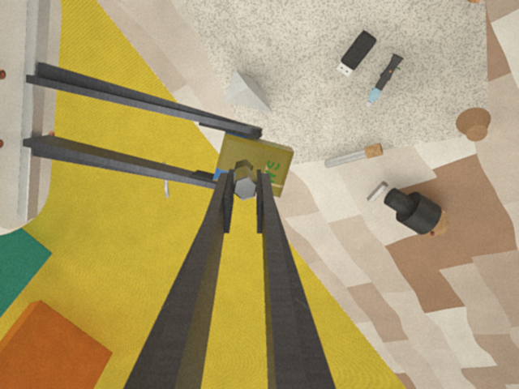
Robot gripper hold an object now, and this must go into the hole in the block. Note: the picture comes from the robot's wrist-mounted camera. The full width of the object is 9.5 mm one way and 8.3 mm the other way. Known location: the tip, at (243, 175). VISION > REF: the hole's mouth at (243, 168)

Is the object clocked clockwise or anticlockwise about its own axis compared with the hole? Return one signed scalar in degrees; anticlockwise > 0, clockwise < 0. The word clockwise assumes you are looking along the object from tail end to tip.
4
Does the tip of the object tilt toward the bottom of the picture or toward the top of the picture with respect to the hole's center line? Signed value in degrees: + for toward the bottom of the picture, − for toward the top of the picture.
6
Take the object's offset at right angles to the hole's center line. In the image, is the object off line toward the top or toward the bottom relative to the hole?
Toward the top
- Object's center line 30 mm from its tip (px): (245, 188)
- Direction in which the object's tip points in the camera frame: [-0.06, -0.20, 0.98]
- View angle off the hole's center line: 13°
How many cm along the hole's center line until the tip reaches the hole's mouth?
Unclear from nearly end-on: probably 0.70 to 2.80 cm. A side view would settle it.
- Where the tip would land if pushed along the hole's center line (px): (244, 165)
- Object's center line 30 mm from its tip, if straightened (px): (242, 196)
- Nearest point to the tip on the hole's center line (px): (242, 179)
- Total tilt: 6°
